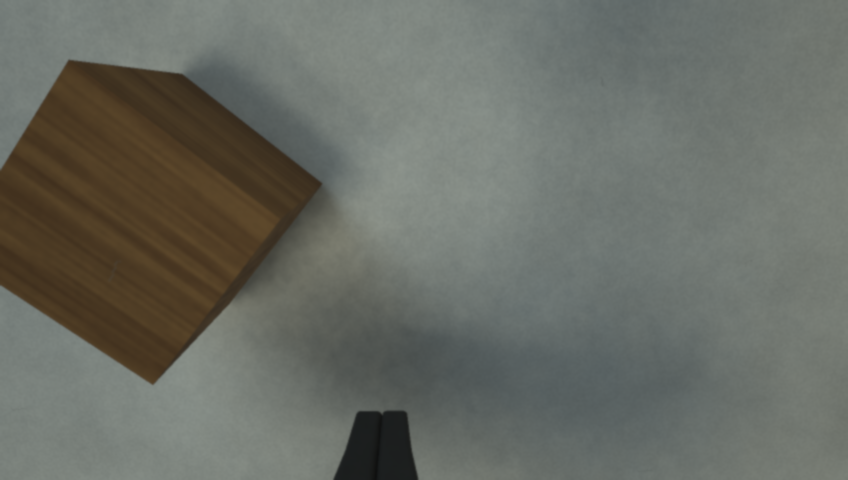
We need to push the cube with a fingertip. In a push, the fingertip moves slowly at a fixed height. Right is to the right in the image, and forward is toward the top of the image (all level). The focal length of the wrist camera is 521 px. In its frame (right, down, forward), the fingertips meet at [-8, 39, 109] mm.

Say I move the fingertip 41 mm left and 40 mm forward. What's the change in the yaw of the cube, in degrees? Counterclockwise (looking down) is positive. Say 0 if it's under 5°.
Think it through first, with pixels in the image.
The push goes from [383, 428] to [159, 242].
In the image, it goes mostly left.
The center of mass is at [169, 211]. Projected to the push's height, it's at [136, 225].
The push's line passes through the center of mass.
Pushing left, through the center of mass, slides it with almost no turn.
Answer: 0
